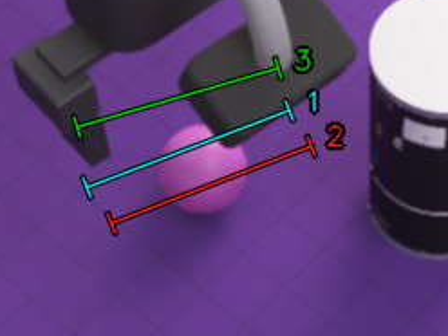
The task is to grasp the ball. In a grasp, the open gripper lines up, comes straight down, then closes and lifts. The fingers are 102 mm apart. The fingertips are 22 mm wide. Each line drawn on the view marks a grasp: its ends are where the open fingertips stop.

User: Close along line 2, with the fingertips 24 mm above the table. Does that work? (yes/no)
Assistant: yes
